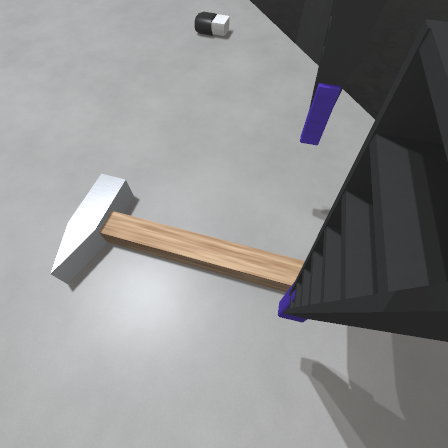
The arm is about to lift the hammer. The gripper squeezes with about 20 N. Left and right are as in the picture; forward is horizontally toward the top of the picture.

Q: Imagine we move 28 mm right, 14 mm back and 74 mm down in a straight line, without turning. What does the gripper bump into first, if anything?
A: The table
